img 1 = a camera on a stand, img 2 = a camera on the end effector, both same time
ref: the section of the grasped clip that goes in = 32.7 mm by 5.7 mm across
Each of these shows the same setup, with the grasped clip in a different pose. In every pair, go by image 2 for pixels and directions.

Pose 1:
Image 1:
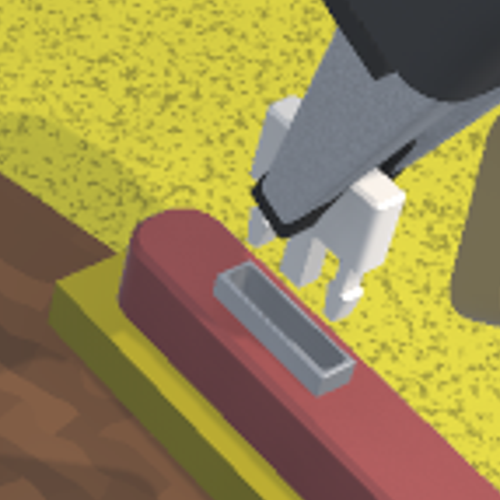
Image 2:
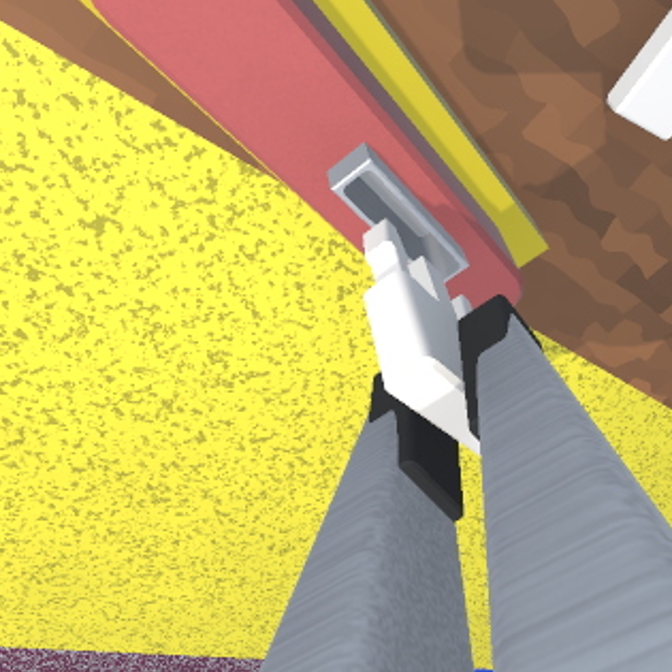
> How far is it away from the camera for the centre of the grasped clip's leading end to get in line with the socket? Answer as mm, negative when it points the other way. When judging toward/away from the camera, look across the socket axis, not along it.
0
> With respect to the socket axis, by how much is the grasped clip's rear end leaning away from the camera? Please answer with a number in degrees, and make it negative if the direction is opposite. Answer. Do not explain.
0
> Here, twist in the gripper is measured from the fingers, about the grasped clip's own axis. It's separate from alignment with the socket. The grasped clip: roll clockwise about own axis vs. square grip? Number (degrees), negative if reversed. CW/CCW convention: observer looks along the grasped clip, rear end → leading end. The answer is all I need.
0
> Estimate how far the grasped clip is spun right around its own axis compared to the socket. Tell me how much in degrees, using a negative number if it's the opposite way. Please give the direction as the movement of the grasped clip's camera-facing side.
0
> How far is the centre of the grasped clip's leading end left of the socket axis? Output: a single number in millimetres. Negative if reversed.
0
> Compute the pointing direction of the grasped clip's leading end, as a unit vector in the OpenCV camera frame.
[-0.22, -0.71, 0.67]

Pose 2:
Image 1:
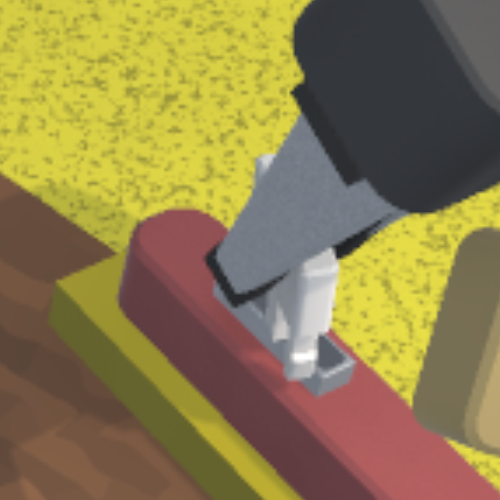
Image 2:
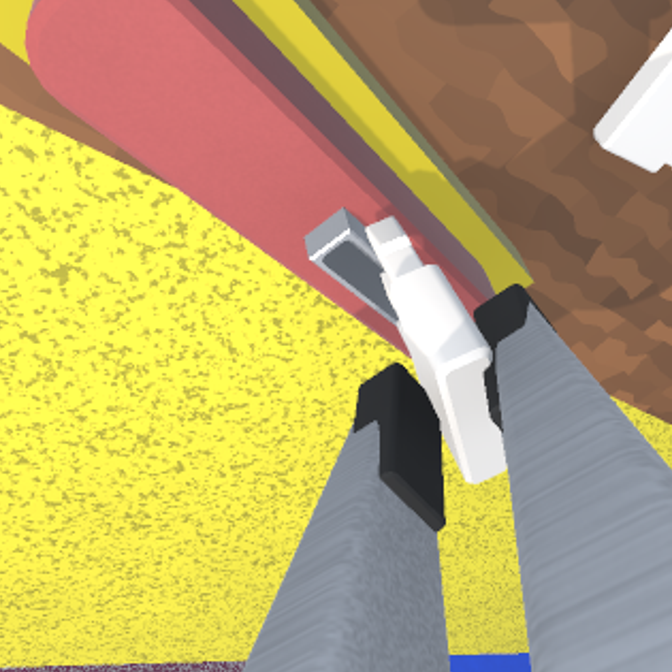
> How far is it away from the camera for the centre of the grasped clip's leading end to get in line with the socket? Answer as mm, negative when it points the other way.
4
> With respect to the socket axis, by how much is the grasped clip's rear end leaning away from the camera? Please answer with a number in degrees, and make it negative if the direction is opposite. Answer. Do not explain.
-1
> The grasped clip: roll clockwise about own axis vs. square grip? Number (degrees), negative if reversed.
24
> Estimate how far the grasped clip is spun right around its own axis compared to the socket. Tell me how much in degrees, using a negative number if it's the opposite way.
24
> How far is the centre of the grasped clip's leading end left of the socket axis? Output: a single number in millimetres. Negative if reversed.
-2
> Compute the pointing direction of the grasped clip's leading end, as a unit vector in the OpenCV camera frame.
[-0.37, -0.69, 0.62]
